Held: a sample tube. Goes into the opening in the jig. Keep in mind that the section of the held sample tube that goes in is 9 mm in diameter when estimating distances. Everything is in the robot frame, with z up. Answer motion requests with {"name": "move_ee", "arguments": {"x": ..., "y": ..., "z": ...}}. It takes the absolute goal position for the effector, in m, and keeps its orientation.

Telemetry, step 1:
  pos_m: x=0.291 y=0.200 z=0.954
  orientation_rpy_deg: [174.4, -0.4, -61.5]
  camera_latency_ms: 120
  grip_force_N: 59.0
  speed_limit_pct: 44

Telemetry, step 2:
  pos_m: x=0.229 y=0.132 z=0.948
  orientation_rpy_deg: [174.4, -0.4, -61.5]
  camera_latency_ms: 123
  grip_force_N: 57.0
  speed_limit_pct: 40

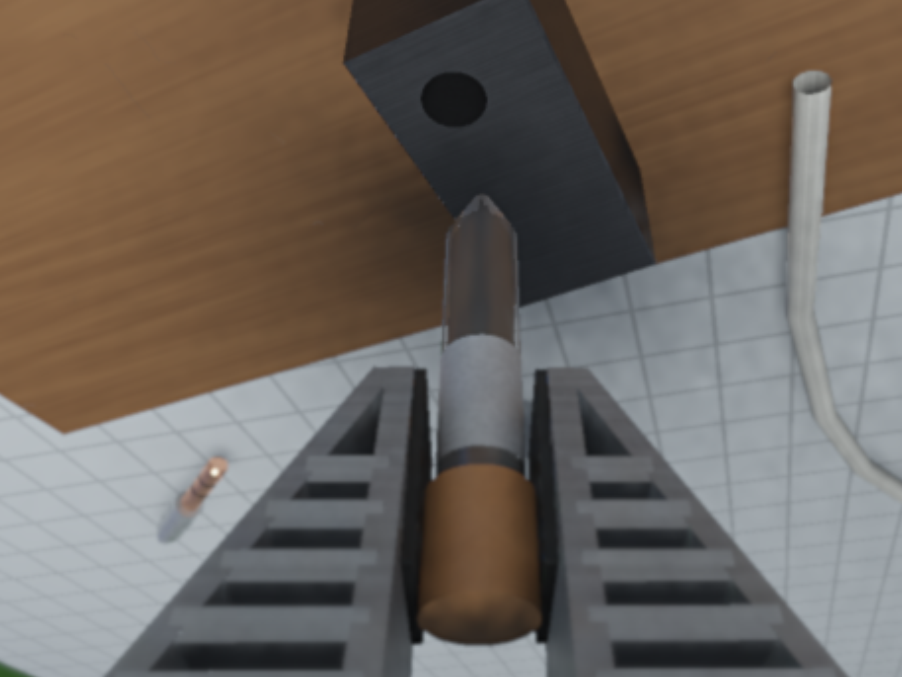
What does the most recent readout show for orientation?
[174.4, -0.4, -61.5]
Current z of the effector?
0.948
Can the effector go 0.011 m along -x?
{"name": "move_ee", "arguments": {"x": 0.218, "y": 0.132, "z": 0.948}}
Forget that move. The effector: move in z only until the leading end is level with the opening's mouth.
{"name": "move_ee", "arguments": {"x": 0.229, "y": 0.132, "z": 0.923}}
